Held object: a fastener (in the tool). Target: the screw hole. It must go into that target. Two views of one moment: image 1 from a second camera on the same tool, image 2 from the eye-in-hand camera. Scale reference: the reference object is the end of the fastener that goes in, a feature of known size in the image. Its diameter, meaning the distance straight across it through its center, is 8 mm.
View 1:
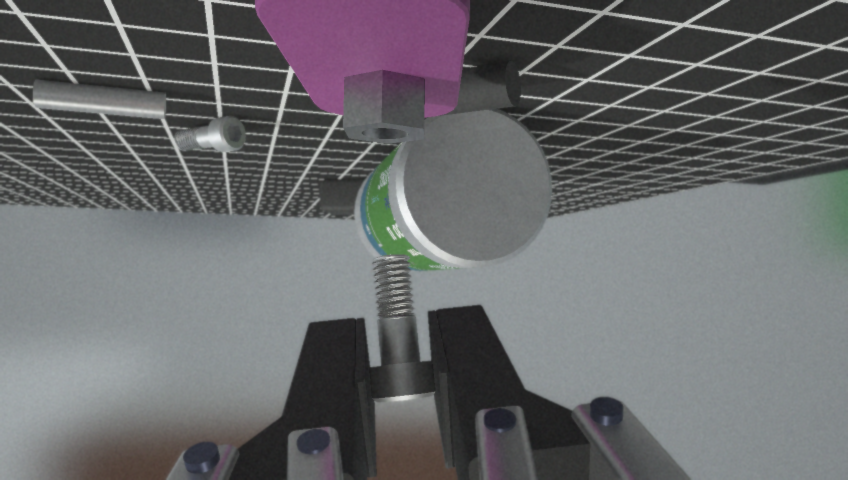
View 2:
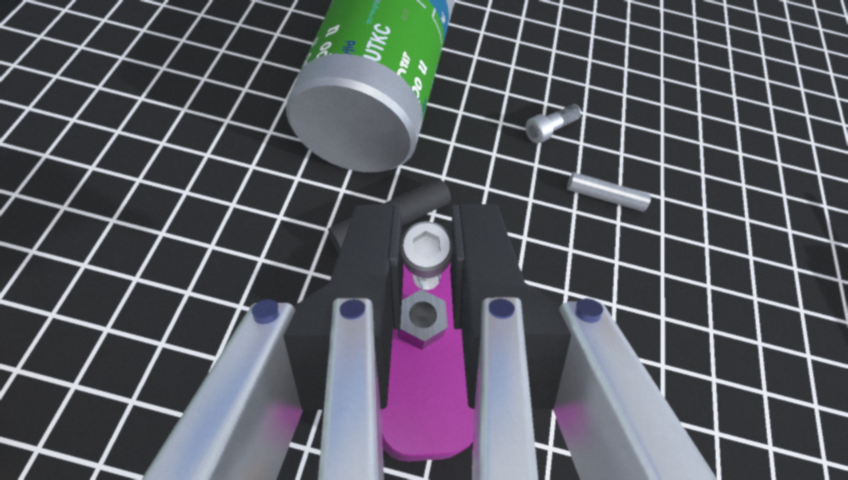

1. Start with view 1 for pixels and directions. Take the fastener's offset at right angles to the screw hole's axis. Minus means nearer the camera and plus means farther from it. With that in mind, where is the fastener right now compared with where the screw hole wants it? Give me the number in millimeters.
+2.5 mm
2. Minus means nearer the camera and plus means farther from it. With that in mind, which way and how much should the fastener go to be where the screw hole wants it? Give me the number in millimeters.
-2.5 mm
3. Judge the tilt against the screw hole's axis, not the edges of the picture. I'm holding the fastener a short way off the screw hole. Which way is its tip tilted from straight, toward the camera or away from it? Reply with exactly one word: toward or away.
away
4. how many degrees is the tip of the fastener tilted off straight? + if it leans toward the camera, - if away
-8.2°
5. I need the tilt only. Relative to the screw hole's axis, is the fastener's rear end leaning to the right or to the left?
right
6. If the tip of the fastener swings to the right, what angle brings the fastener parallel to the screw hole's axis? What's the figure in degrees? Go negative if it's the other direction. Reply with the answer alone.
+6.6
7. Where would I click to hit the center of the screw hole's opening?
[385, 133]
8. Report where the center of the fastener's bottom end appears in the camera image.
[390, 258]
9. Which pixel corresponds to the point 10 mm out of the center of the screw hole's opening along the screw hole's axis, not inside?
[383, 183]
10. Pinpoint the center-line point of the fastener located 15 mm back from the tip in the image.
[397, 332]
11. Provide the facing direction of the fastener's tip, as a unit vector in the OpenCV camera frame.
[-0.11, -0.97, 0.20]
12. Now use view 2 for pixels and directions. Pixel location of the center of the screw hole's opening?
[423, 314]
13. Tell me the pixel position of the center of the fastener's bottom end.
[426, 276]
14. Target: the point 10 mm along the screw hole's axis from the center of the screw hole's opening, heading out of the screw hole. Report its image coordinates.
[426, 303]
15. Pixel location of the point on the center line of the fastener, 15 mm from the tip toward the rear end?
[426, 261]
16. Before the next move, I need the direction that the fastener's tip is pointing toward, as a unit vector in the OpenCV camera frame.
[0.01, 0.34, 0.94]
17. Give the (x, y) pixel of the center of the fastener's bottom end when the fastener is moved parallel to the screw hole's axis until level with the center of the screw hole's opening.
[418, 307]
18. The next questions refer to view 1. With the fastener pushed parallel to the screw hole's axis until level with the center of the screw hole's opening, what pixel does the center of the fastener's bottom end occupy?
[392, 136]
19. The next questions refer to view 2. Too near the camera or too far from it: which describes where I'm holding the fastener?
Too far from it.
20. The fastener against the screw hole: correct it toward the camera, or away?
toward the camera
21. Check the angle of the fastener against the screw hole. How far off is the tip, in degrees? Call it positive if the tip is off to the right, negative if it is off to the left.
+4.2°
